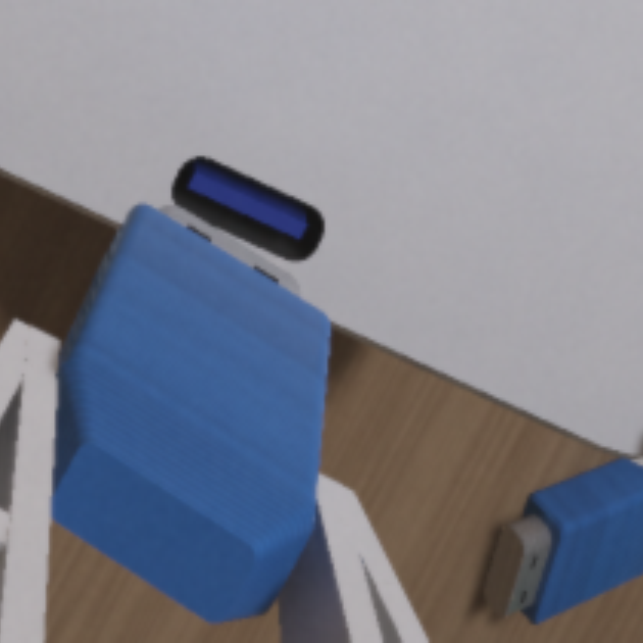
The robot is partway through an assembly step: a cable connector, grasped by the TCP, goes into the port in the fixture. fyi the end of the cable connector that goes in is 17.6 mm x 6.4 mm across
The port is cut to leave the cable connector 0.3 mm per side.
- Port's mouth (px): (248, 209)
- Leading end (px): (221, 266)
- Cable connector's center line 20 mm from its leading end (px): (196, 359)
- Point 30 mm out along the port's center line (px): (271, 363)
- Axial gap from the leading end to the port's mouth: 12.8 mm
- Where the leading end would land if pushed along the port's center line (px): (215, 208)
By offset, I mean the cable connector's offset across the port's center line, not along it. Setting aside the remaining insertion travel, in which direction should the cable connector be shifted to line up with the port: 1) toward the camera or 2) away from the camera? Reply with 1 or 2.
2
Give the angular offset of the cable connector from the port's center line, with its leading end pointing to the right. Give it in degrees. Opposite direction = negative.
9
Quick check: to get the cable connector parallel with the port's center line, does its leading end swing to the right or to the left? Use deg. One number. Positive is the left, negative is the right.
9
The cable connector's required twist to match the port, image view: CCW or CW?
CCW
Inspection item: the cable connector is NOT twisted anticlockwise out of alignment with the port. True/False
True
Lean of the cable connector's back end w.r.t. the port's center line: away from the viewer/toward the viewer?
Toward
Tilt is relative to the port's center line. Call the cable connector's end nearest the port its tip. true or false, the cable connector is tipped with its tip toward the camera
false
